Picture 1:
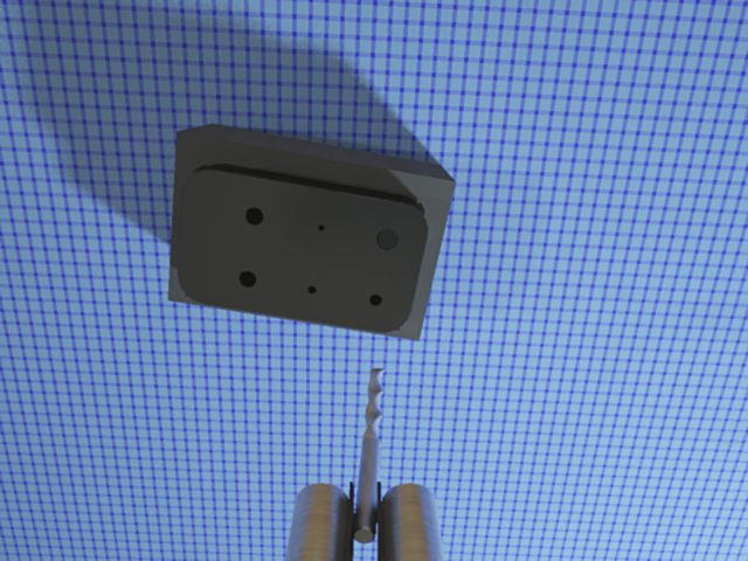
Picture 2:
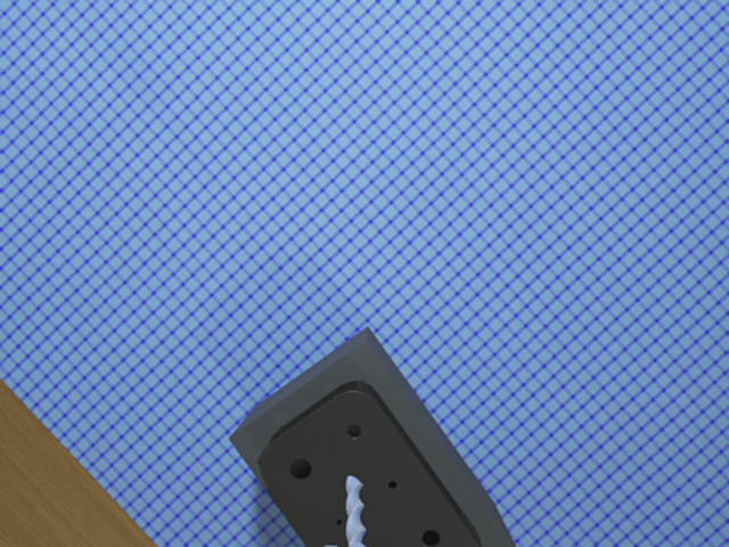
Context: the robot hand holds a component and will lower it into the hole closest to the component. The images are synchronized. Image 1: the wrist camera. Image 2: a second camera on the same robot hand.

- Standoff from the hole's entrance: 60 mm
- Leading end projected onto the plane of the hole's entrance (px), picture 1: (375,307)
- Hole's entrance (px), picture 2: (354,431)
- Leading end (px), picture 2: (354,481)
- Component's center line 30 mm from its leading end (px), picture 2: (356,528)
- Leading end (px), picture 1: (377,370)
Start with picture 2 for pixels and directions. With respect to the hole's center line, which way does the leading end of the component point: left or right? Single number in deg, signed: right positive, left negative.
-3
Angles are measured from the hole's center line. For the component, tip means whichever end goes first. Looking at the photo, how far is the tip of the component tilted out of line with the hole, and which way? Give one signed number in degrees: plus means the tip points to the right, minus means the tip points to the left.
-3°
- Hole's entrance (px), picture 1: (375,300)
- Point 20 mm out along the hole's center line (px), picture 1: (375,317)
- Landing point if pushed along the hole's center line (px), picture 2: (359,426)
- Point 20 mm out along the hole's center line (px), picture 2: (352,447)
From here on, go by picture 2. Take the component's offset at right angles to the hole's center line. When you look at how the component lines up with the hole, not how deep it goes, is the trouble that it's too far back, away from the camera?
No
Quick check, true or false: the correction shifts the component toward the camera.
False
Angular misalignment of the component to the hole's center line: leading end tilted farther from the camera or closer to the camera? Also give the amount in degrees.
Closer, 1°
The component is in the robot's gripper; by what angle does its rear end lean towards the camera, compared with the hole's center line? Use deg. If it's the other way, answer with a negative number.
-1
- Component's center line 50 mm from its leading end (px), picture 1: (369,463)
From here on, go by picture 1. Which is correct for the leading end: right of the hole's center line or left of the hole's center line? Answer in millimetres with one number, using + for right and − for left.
0
